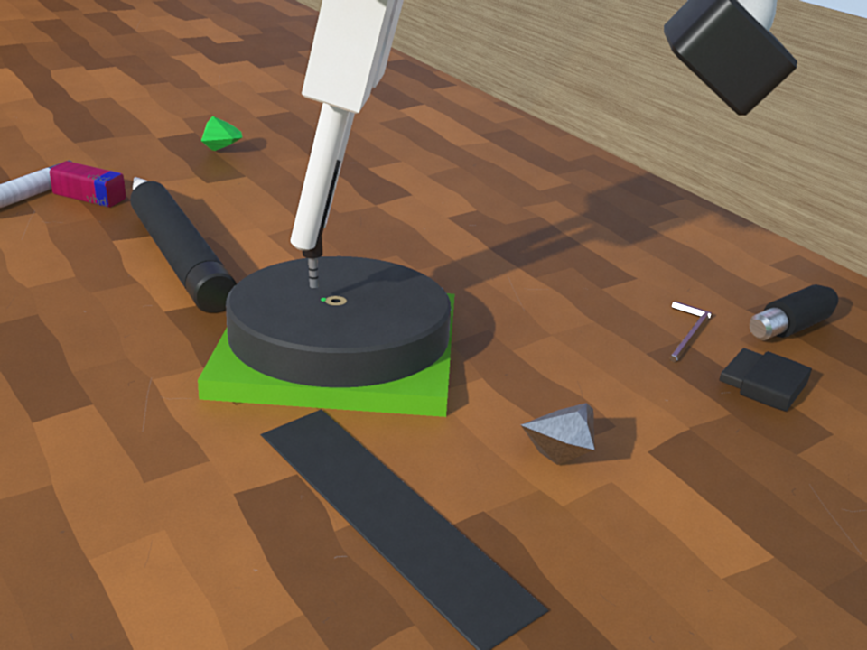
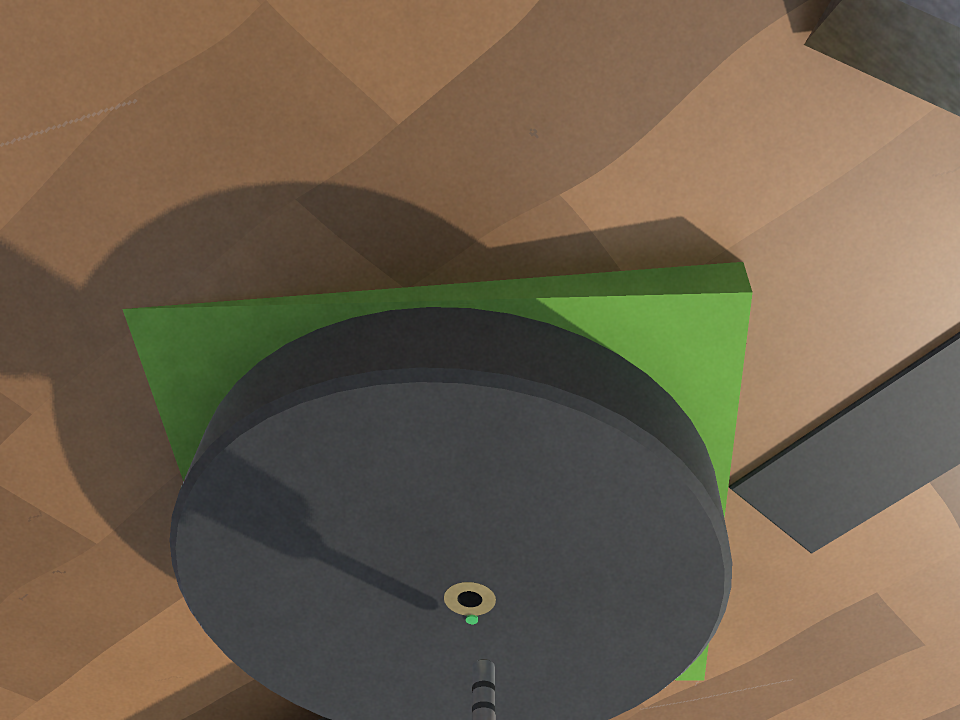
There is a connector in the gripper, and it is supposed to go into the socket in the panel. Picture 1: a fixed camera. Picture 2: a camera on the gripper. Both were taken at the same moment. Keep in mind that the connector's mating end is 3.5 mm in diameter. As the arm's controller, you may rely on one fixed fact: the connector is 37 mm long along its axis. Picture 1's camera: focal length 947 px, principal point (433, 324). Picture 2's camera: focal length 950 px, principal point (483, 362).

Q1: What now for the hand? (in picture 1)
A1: Swing the connector's rear end 2° to the right and 2° away from the viewer, pivoting on its tip. Shift the connector 8.3 mm to the right and 0.7 mm away from the viewer. Then guide it straight in.
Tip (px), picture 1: (314, 287)
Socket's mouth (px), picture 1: (335, 300)
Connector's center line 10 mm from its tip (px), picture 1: (313, 263)
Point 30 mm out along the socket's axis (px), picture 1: (336, 228)
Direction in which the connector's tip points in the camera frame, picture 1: [-0.01, 0.87, 0.49]
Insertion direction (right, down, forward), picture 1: [-0.05, 0.89, 0.44]
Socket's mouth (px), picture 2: (469, 599)
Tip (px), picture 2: (483, 663)
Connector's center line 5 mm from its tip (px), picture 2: (483, 691)
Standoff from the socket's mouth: 6.1 mm
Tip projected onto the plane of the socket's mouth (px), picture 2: (485, 631)
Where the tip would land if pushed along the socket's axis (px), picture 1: (314, 301)
